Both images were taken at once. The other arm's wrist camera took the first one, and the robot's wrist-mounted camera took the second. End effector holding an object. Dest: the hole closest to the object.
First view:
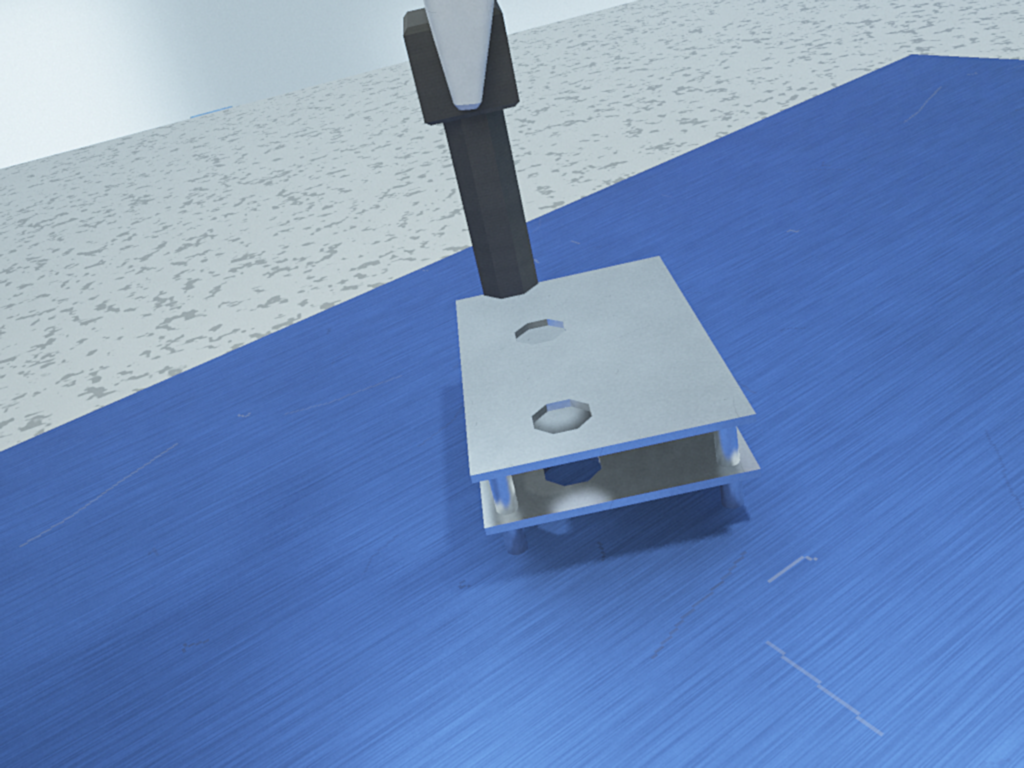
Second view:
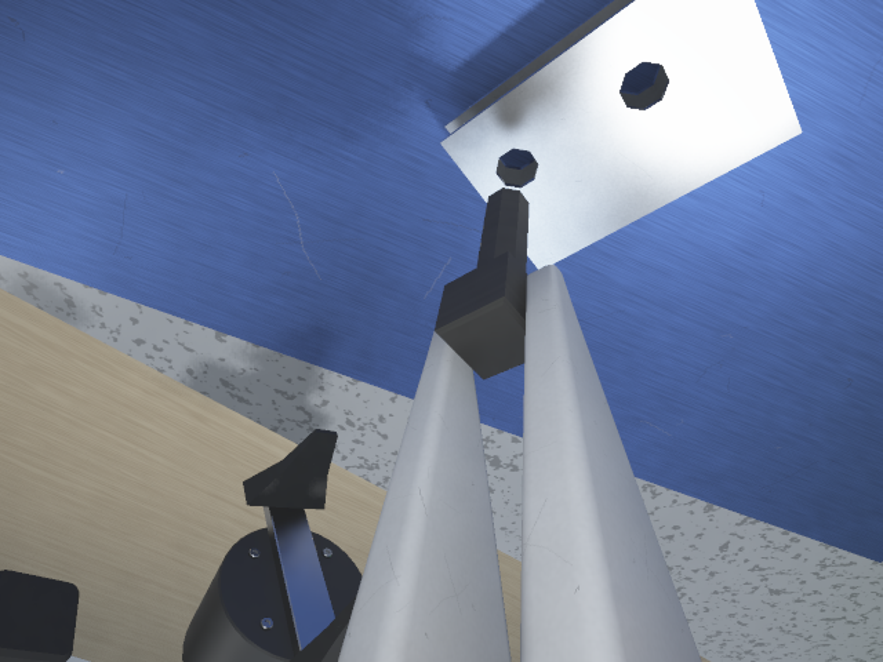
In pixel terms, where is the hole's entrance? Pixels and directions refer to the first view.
(561, 416)

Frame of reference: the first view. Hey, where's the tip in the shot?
(510, 284)

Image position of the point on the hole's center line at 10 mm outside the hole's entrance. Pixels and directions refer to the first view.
(553, 377)

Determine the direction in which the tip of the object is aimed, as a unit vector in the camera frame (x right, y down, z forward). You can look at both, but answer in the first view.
[0.19, 0.83, 0.52]

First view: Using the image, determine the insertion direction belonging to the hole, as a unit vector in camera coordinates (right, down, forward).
[0.20, 0.85, 0.49]

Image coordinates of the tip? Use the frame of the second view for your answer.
(507, 207)

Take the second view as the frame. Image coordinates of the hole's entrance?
(517, 168)

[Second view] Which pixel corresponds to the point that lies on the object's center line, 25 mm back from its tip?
(501, 259)

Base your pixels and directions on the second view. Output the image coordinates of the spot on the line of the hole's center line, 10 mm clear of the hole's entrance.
(516, 182)

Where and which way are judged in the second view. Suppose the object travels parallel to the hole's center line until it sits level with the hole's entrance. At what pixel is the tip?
(509, 156)

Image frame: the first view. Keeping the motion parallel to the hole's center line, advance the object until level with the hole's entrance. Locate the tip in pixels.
(539, 420)

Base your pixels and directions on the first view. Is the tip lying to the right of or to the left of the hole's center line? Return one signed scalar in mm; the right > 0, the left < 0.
-5.0

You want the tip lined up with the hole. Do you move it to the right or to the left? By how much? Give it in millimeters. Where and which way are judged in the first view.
Right, 5.0 mm

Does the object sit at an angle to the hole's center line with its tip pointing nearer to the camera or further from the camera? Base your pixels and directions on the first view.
Further

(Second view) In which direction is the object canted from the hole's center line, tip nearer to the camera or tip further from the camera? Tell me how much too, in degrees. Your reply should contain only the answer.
Nearer, 1 degree

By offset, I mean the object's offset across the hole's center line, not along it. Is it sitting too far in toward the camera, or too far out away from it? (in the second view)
Too far in toward the camera

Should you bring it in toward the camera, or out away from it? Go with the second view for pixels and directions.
Out away from it
